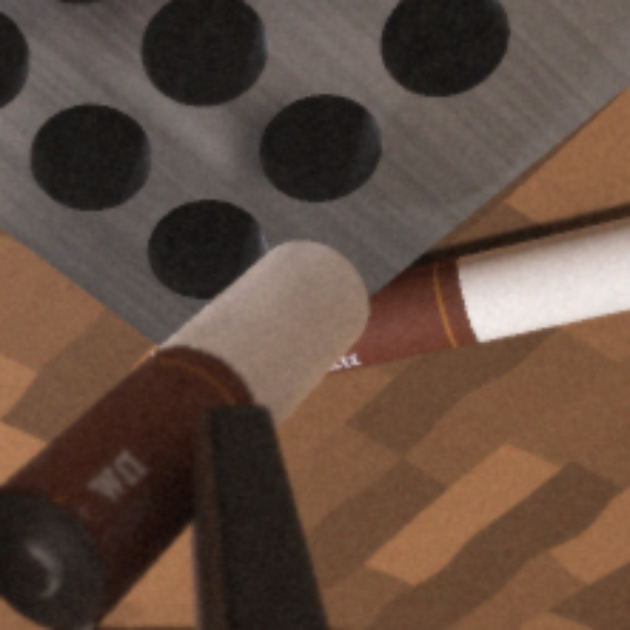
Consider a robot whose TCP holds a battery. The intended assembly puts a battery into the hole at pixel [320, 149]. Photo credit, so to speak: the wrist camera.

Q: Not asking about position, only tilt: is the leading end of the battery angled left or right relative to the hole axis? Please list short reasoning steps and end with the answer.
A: Leading end at (312, 296)
30 mm back along its center line: (146, 459)
If it were straight, that would be at (365, 545)
The difference has a component of 193.1 px left
At about 14.47 px/mm, that's 193.1 / 14.47 = 13.3 mm
Its back end leans asin(13.3 / 30) = 26° that way, so its leading end points right
Answer: Right

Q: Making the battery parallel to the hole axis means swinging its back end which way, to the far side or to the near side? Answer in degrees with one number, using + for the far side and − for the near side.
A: 17

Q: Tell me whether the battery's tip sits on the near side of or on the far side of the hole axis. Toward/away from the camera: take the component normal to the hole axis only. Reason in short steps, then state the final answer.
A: Leading end at (312, 296), hole at (320, 149)
Gap along the axis ≈ 13.6 mm
Pushed straight in, it lands at (294, 212)
Its miss has a component of 55.6 px to the far side
Scale that way ≈ 9.34 px/mm
Offset = 55.6 / 9.34 = 6.0 mm
Answer: Far side

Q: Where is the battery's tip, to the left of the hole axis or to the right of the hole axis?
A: Left

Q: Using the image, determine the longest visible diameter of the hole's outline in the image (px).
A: 124

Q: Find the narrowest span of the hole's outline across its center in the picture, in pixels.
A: 106

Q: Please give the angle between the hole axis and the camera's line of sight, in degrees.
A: 30

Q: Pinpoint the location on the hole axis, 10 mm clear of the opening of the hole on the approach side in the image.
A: (335, 207)
